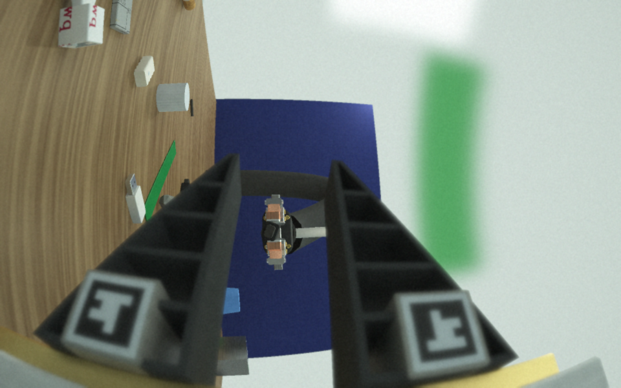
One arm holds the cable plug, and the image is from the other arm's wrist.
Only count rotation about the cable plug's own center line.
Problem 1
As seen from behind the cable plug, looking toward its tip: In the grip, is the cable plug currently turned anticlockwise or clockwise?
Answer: anticlockwise
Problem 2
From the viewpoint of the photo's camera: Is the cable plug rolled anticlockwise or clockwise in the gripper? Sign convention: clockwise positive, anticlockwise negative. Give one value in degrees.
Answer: 23
